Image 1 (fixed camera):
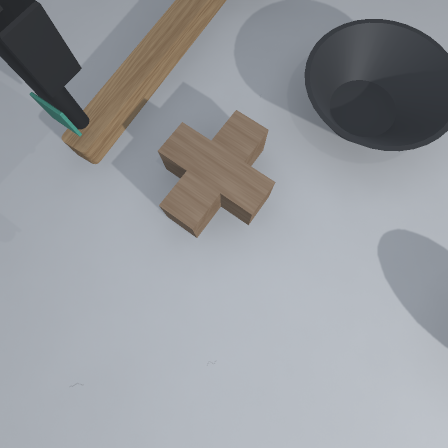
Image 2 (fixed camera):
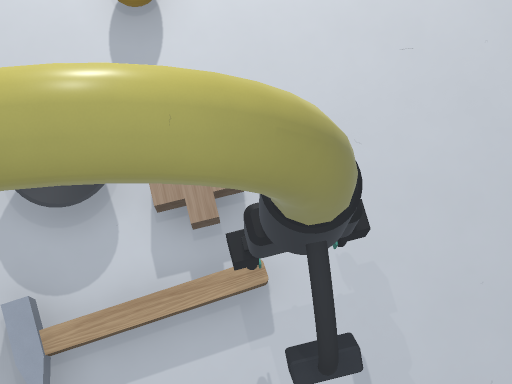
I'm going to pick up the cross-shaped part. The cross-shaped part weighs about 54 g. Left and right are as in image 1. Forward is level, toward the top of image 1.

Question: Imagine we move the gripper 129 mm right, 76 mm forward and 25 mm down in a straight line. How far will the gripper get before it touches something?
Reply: About 98 mm
